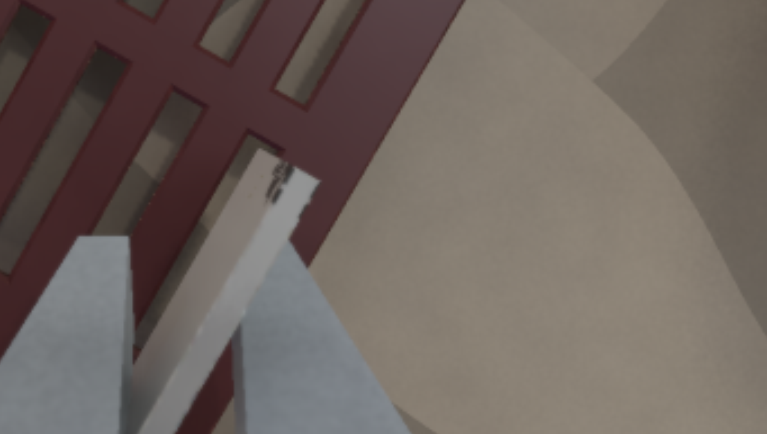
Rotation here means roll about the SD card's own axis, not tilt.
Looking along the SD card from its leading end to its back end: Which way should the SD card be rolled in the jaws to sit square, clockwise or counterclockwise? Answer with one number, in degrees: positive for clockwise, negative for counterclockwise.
29.7

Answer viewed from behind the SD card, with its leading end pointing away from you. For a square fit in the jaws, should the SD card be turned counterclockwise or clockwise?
counterclockwise

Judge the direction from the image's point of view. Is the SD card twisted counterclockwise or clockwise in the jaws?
clockwise

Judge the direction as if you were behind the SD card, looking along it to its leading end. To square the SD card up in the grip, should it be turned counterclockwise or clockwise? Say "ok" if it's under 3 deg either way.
counterclockwise
